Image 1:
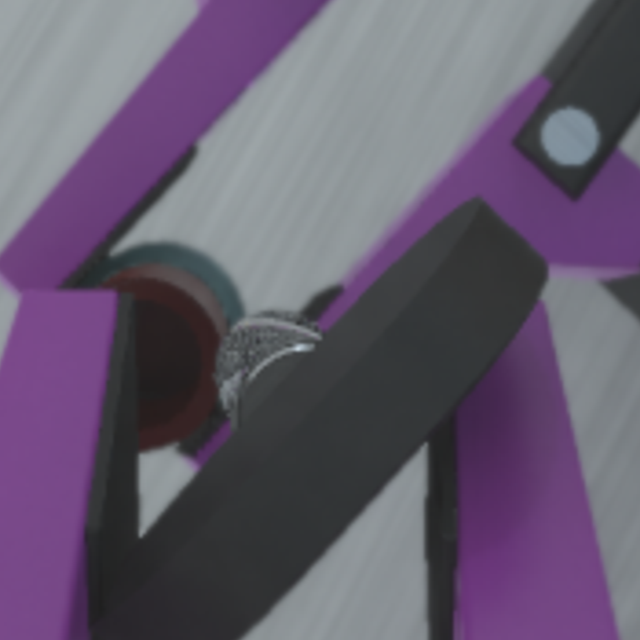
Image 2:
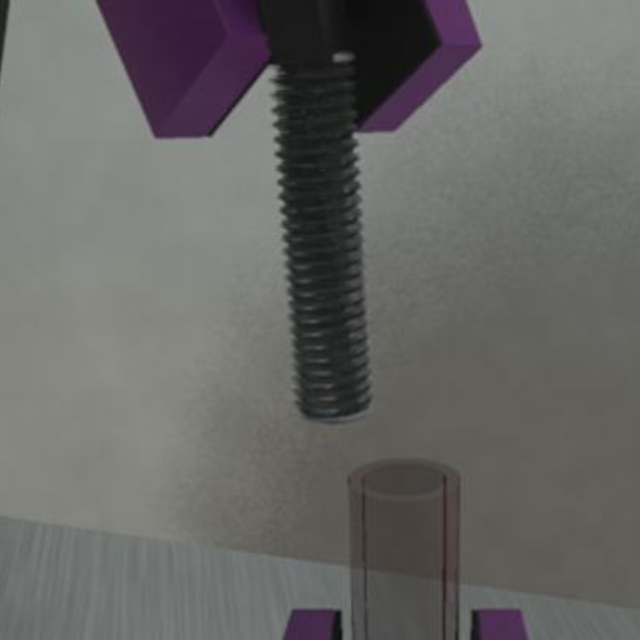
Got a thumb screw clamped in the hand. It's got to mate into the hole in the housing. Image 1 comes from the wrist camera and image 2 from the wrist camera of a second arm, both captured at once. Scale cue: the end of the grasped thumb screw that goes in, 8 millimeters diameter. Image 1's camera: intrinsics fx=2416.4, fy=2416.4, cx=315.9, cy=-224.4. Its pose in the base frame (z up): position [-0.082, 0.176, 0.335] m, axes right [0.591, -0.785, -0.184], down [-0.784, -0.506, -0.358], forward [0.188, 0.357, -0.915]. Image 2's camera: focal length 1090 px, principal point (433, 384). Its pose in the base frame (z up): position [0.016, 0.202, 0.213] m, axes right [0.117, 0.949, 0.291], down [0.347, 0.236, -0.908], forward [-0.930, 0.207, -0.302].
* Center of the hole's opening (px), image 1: (137, 364)
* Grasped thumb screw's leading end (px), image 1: (274, 368)
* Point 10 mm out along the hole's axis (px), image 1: (130, 376)
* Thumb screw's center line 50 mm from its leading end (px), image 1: (332, 455)
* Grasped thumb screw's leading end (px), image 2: (334, 410)
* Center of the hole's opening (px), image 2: (404, 478)
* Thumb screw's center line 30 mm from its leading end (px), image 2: (313, 99)
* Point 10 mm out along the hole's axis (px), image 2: (403, 390)
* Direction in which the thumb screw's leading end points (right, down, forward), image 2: [0.03, 0.94, 0.34]
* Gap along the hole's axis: 10.2 mm
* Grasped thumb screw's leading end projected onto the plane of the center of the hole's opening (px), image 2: (337, 504)
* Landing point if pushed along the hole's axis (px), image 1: (273, 357)

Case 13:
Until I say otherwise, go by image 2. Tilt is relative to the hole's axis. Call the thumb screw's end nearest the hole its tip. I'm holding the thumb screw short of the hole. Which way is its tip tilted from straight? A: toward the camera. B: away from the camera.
B

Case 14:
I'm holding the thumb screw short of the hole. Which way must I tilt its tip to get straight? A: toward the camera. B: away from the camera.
A

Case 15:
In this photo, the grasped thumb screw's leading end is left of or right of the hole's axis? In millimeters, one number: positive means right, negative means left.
-7.0

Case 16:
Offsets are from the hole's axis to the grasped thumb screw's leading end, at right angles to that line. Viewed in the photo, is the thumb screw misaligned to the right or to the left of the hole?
Left

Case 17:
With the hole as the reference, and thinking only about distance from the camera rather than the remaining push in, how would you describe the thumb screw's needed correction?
Further from the camera

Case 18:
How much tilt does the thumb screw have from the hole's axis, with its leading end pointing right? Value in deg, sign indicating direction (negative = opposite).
2

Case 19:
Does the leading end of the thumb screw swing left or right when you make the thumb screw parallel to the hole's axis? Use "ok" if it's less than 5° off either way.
ok

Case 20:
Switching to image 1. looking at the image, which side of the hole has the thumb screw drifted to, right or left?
right
